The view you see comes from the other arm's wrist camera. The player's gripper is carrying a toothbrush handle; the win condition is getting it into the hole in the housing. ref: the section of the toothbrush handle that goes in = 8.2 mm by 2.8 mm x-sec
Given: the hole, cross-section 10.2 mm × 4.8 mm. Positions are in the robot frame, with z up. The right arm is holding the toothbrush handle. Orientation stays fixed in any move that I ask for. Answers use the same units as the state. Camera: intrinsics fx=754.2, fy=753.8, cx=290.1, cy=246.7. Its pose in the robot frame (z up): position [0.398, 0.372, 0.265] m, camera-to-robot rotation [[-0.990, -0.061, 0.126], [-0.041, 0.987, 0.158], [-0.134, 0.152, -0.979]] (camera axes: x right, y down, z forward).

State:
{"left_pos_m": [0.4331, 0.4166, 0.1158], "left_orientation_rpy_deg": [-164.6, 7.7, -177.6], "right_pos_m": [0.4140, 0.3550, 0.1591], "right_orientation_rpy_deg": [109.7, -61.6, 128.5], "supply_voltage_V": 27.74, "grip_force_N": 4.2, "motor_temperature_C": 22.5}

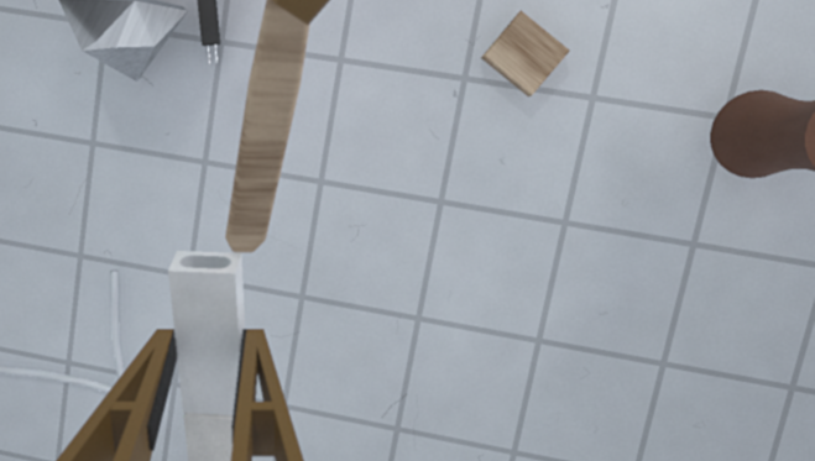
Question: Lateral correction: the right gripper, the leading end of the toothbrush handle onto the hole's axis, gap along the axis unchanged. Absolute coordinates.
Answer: [0.4207, 0.3567, 0.1635]
